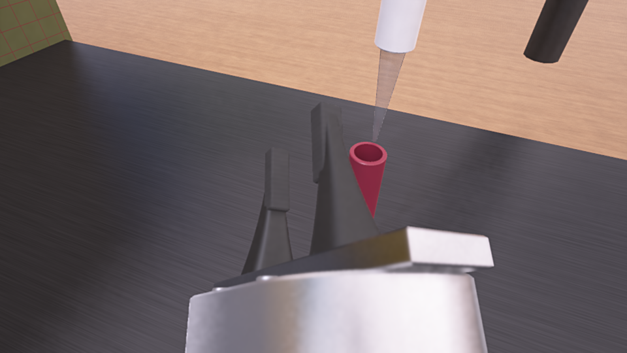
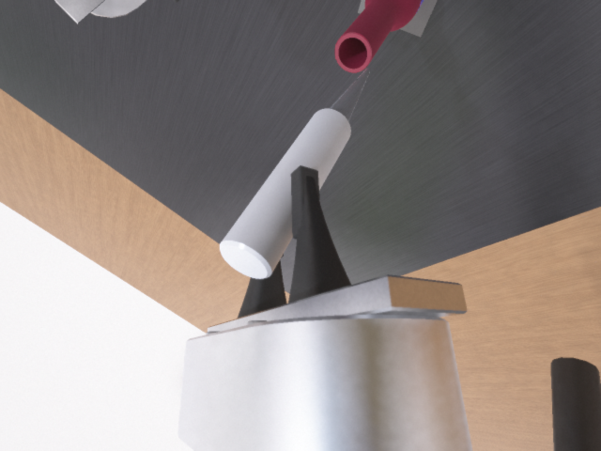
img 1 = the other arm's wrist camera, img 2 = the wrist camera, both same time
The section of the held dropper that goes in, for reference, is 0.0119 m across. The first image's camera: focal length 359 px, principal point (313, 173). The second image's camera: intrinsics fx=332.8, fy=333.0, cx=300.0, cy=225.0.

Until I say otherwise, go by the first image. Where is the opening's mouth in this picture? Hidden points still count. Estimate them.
(368, 152)

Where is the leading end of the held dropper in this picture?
(374, 140)

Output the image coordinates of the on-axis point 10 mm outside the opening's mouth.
(370, 137)

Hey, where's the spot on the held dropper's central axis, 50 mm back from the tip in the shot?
(392, 52)

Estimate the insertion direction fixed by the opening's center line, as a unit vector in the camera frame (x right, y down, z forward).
[-0.03, 0.75, 0.67]

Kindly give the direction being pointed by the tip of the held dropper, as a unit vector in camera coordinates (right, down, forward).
[-0.05, 0.74, 0.67]

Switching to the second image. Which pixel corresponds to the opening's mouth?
(352, 53)

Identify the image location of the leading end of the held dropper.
(368, 69)

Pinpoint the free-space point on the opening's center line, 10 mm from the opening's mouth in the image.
(346, 62)

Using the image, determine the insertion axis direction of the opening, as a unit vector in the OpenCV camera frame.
[0.40, -0.71, 0.58]

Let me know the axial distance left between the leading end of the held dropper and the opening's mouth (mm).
0.2 mm

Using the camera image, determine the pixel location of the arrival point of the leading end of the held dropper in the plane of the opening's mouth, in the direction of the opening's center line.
(368, 69)

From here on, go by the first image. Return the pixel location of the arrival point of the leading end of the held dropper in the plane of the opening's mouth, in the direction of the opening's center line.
(374, 140)

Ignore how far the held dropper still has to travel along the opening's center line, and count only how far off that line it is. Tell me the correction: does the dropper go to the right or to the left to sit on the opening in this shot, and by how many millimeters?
To the left, 2.0 millimeters

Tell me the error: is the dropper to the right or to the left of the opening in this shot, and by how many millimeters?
To the right, 2.0 millimeters

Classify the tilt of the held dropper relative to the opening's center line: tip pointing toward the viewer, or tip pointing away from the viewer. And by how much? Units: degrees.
away, 0.2°

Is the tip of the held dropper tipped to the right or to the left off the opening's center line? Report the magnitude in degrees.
left, 1.5°

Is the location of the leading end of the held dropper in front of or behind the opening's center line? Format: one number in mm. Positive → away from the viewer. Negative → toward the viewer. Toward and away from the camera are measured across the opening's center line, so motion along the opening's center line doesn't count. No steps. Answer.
11.1

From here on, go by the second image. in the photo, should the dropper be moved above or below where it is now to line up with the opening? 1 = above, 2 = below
1

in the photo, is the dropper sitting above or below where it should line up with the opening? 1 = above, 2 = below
2

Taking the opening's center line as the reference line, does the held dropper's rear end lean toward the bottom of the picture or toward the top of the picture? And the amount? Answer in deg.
down, 1.3°

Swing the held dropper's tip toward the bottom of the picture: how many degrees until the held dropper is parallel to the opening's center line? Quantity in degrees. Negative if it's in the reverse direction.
1.3

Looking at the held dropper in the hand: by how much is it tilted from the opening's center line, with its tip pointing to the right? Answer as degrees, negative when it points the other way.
0.8

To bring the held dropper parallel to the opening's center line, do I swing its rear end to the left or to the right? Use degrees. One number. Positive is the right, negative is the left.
0.8
